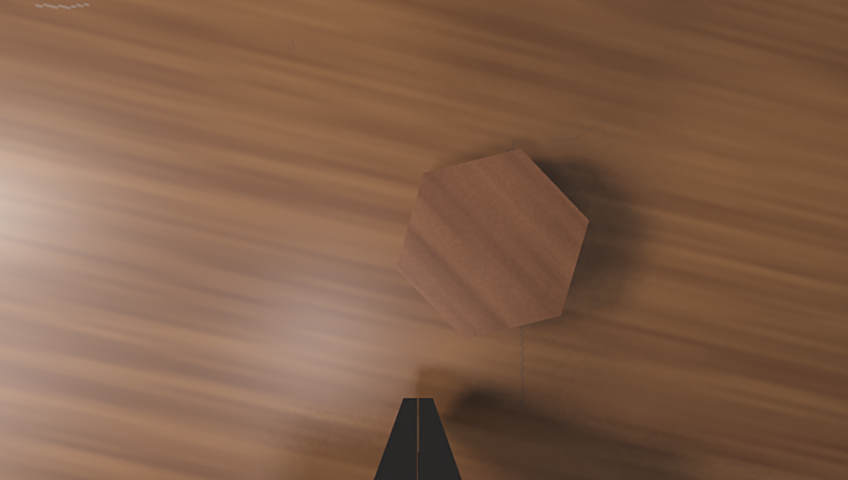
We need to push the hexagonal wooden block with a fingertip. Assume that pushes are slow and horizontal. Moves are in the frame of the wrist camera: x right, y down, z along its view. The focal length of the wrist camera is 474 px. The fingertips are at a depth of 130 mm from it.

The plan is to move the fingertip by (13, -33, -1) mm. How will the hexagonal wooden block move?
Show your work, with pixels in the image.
The push goes from (418, 414) to (464, 295).
In the image, it goes mostly up.
The center of mass is at (487, 243).
The push's line passes through the center of mass.
Pushing up, through the center of mass, slides it with almost no turn.
Answer: It slides along with almost no turn.
